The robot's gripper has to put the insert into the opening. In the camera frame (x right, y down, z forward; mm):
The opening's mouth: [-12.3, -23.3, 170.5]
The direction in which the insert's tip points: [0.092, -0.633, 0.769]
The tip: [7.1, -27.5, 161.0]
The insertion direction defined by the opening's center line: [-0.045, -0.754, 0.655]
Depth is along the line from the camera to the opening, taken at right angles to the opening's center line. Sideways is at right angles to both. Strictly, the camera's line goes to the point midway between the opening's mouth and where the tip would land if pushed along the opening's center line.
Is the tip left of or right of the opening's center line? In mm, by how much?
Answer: 19.5 mm right
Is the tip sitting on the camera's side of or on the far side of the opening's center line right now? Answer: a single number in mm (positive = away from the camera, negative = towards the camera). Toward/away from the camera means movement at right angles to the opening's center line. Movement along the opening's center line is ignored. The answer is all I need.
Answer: -9.4
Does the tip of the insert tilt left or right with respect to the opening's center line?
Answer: right
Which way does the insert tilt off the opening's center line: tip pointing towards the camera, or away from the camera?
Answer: away
